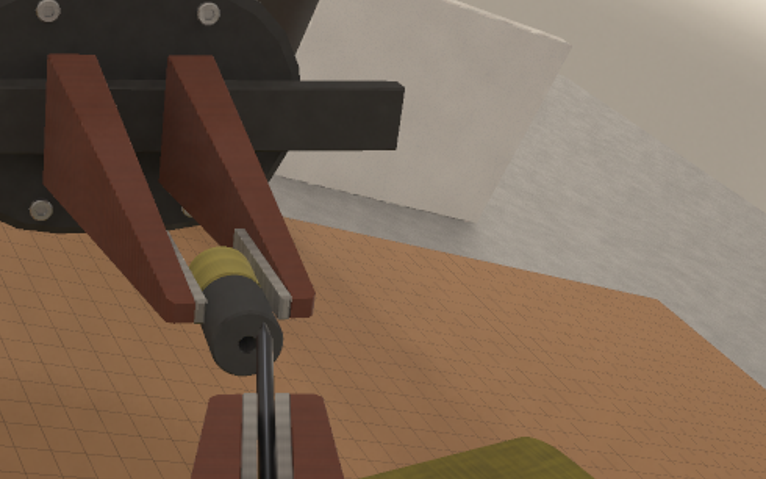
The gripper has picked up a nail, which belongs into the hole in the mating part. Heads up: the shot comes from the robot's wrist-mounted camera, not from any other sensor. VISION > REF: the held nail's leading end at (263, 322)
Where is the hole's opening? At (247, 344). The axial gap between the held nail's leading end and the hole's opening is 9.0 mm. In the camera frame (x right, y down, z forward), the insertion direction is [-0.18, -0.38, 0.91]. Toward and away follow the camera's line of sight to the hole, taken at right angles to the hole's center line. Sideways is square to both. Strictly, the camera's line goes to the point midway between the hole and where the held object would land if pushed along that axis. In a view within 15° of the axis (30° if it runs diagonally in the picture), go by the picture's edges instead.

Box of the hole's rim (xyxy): [238, 337, 256, 352]
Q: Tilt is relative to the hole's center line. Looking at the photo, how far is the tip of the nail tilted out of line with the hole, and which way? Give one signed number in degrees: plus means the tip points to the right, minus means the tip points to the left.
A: 15.4°
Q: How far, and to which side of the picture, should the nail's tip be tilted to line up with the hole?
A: 15.4° to the left
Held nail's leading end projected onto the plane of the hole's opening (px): (250, 293)
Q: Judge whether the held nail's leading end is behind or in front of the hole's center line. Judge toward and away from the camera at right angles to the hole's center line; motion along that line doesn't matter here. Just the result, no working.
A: In front
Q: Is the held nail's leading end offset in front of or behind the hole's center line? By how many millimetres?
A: 7.6 mm in front
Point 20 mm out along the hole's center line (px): (278, 417)
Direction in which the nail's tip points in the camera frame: [0.02, -0.60, 0.80]
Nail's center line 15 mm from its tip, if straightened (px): (289, 377)
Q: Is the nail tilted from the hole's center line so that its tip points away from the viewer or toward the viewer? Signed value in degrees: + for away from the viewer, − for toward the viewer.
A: -9.3
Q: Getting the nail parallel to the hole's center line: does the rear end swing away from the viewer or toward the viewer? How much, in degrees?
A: 9.3° toward
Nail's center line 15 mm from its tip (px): (265, 401)
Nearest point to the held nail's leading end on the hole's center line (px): (260, 375)
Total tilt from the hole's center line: 18.0°
